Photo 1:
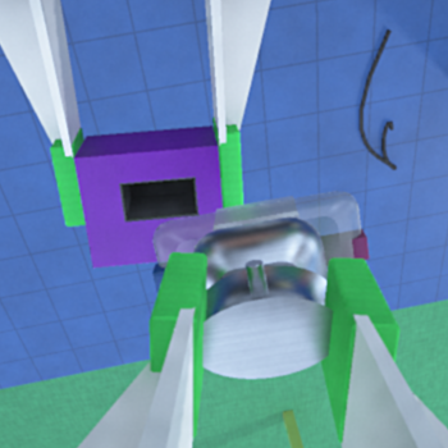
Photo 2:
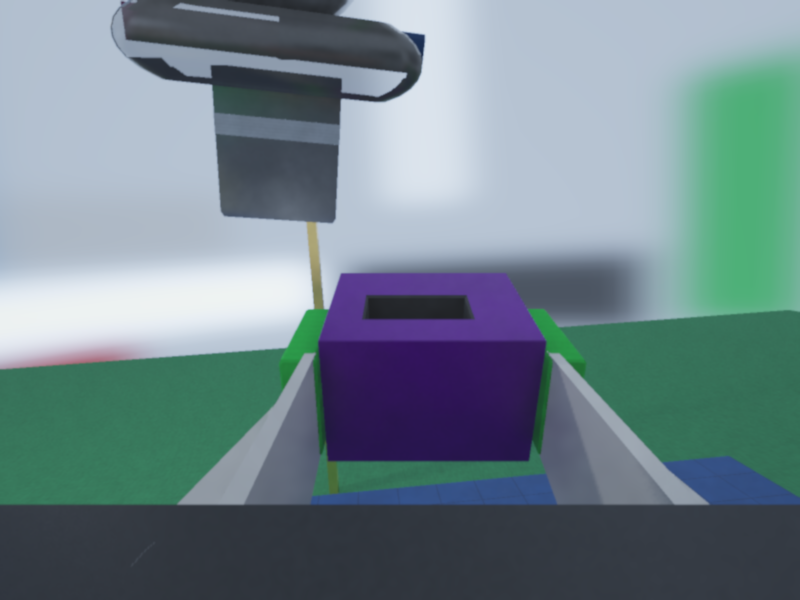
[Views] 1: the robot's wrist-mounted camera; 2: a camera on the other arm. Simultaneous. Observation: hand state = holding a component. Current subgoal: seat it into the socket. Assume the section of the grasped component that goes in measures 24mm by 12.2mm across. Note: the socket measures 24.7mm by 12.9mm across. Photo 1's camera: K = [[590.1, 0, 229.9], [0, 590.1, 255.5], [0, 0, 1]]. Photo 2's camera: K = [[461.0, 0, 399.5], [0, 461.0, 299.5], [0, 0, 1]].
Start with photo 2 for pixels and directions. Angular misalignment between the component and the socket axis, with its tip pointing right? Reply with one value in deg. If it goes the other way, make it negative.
-6
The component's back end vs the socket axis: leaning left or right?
right
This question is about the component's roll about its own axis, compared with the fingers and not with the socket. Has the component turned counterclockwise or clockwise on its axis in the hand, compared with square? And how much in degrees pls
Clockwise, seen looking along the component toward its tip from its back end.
counterclockwise, 12°
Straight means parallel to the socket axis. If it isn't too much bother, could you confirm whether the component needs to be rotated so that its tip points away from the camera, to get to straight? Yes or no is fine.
No
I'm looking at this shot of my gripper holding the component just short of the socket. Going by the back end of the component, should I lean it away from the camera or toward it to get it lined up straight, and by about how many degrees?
Away from the camera, 3°
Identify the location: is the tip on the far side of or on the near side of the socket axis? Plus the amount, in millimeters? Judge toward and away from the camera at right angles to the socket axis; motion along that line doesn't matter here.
far side, 5.3 mm
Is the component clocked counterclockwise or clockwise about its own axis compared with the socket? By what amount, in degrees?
counterclockwise, 7°
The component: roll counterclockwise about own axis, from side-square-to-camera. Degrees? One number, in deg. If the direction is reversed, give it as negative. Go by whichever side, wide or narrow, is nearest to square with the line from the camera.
-6
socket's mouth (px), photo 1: [159, 199]
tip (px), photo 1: [257, 219]
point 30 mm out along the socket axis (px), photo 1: [157, 232]
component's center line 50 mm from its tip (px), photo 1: [262, 287]
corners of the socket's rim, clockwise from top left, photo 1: [121, 184], [193, 178], [197, 214], [126, 220]
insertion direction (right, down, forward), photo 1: [-0.09, -0.41, 0.91]
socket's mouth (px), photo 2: [417, 306]
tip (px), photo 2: [282, 212]
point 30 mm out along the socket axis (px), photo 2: [419, 180]
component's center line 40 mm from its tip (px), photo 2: [280, 5]
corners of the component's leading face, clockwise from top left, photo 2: [234, 201], [333, 208], [332, 223], [224, 216]
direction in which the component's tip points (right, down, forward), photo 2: [-0.11, 0.89, 0.44]
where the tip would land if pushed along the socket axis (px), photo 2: [291, 303]
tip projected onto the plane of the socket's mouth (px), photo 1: [249, 197]
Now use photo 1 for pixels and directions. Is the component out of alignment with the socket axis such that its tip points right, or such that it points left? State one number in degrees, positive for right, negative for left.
6
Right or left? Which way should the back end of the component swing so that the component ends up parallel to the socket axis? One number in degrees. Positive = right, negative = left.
6
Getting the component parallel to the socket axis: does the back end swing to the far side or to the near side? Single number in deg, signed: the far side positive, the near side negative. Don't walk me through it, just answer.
3
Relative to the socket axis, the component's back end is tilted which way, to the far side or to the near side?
near side
